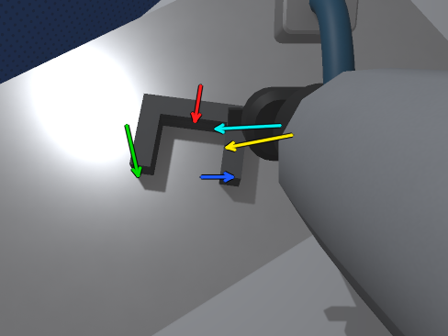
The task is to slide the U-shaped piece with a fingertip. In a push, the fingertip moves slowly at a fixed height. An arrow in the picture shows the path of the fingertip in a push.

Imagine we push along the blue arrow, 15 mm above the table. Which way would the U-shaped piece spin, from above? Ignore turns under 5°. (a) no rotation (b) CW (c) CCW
c
